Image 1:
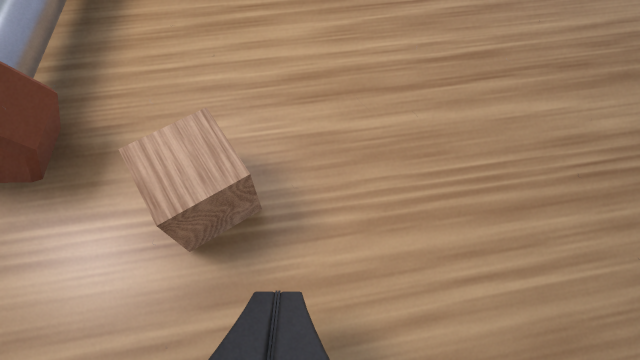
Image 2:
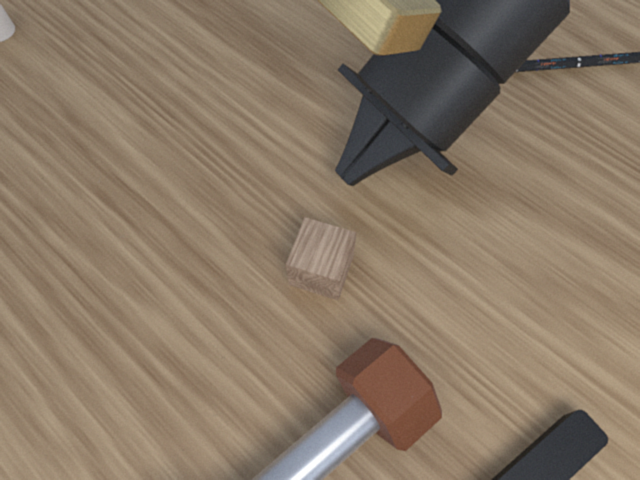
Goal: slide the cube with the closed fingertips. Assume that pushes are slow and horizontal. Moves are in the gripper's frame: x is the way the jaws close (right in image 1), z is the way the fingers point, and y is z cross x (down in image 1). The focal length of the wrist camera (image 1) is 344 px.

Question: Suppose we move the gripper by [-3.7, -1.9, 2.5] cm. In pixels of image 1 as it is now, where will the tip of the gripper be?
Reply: [180, 207]

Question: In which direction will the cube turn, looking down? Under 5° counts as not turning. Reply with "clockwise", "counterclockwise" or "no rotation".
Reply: clockwise

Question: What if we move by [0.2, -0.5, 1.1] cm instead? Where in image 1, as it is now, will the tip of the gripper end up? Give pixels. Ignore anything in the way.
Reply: [287, 262]

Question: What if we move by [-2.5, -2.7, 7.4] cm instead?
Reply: [237, 138]
